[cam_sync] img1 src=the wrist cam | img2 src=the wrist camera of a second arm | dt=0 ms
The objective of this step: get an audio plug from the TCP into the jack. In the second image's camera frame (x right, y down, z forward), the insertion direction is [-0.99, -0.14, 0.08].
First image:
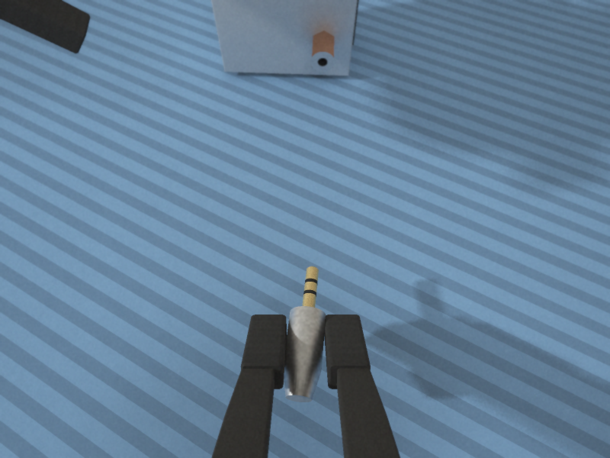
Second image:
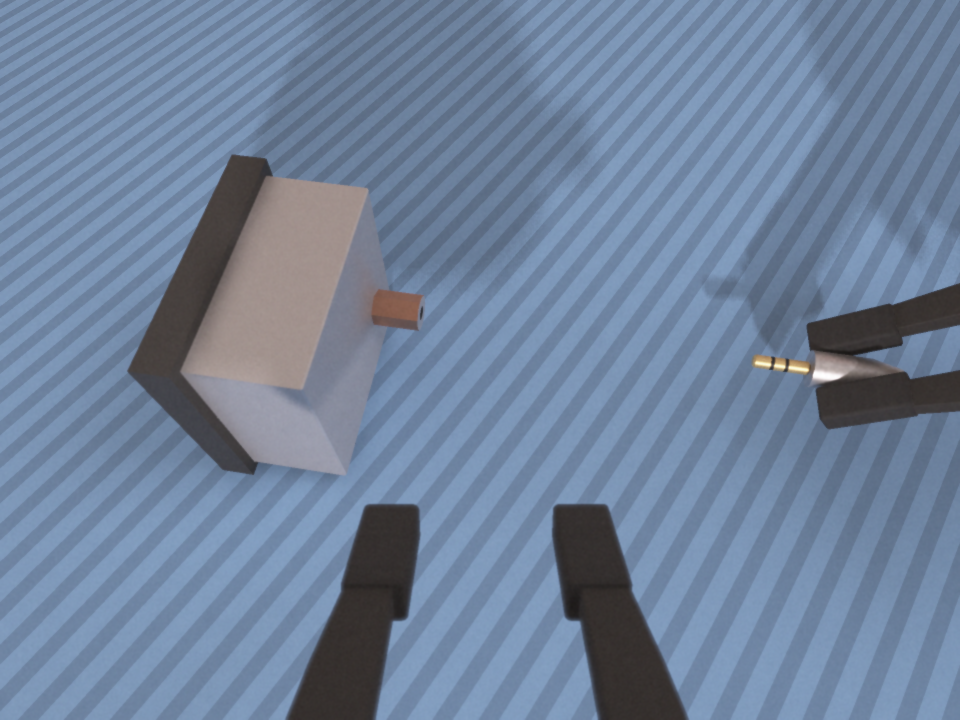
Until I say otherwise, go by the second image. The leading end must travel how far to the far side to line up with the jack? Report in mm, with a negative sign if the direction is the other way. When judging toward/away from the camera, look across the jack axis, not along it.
0

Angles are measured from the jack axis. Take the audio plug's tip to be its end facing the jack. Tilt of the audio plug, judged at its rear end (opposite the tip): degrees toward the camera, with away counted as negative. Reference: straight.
6°

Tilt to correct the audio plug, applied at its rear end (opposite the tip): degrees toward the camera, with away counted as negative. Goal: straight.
-6°
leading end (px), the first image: (312, 268)
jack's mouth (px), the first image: (322, 62)
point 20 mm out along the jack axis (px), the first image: (321, 97)
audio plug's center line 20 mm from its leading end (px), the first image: (305, 335)
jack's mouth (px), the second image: (421, 313)
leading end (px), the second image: (752, 360)
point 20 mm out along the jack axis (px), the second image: (493, 322)
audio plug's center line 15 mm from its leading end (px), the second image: (813, 369)
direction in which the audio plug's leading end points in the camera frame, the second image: [-0.97, -0.15, 0.19]
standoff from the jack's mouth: 89 mm
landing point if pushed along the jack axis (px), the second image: (420, 315)
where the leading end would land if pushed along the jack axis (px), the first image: (320, 62)

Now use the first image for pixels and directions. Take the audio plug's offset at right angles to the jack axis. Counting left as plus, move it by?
-1 mm

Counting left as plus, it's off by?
1 mm
